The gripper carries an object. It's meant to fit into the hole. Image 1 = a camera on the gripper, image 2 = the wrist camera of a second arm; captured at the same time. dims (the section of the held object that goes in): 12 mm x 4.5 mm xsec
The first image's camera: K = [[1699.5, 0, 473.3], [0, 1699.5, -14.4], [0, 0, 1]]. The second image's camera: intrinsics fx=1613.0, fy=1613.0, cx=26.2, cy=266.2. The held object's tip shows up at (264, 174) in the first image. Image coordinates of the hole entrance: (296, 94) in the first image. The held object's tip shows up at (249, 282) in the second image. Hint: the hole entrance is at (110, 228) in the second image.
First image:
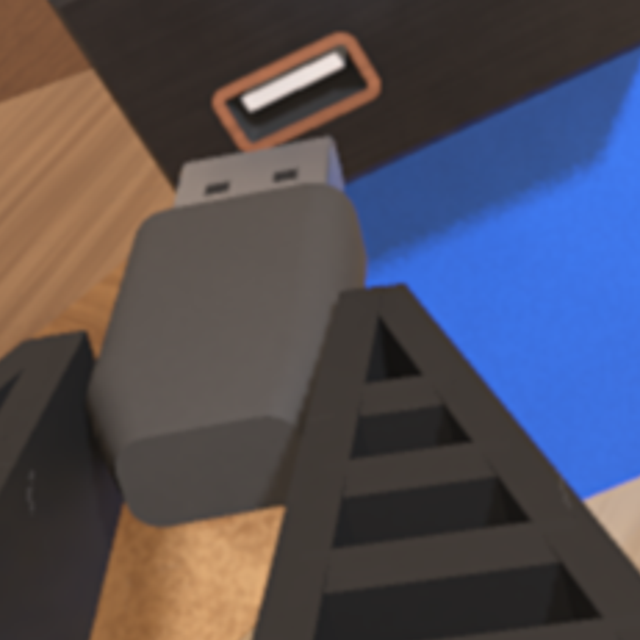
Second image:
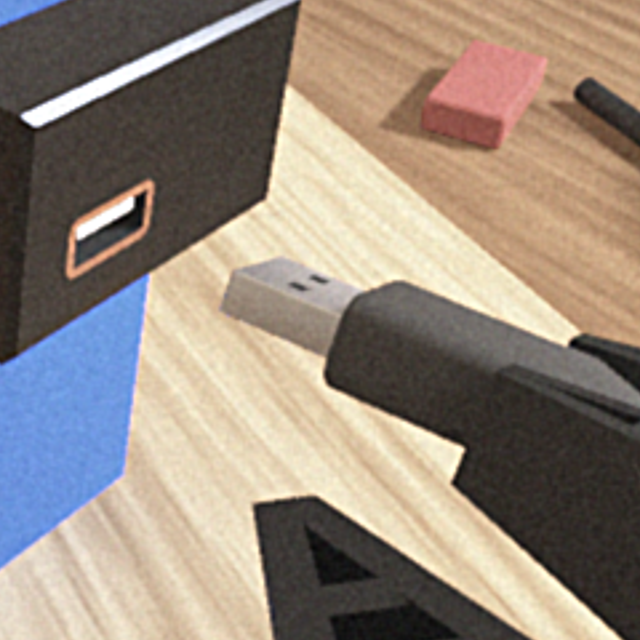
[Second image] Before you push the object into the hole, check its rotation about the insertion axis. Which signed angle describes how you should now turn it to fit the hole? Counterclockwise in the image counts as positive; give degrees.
+17°
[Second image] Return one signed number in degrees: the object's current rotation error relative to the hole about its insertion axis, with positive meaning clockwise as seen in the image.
17
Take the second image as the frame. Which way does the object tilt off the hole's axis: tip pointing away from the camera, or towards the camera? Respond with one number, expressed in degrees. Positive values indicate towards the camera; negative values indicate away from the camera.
+4
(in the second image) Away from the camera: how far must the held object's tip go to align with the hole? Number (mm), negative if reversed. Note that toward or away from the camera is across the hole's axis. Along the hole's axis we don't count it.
0
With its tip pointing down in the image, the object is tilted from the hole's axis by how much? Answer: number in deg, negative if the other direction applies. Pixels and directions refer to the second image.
+1
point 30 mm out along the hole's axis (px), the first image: (240, 269)
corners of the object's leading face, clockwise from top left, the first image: (183, 163), (332, 134), (344, 185), (196, 212)
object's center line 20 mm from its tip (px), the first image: (241, 307)
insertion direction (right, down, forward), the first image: [0.04, -0.36, 0.93]
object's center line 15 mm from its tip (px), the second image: (389, 342)
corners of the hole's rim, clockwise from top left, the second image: (76, 228), (148, 187), (143, 228), (71, 270)
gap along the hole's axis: 17 mm
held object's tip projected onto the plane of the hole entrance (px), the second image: (112, 220)
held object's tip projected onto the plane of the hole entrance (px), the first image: (292, 84)
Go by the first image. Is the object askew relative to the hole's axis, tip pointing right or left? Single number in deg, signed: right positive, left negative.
-4
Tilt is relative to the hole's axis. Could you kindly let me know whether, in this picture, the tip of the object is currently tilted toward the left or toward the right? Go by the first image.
The tip is tilted toward the left.
